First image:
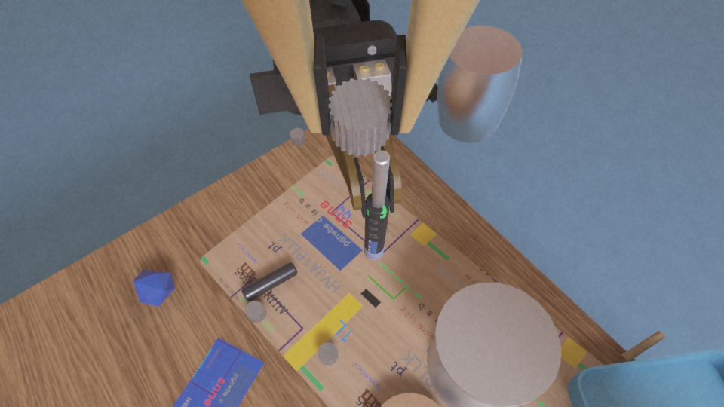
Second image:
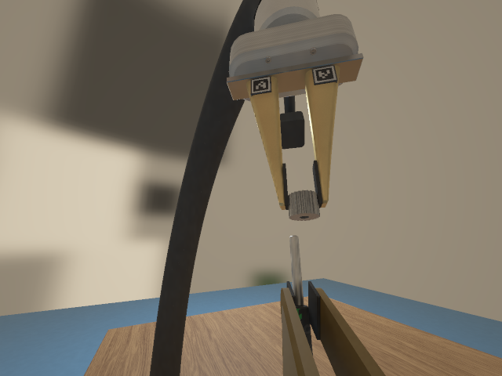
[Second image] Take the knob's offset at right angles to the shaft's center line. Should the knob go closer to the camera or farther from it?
Farther

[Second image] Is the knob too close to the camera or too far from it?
Too close

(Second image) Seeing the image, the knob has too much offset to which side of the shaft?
The right

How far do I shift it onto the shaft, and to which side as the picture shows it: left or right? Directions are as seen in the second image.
7.2 mm to the left
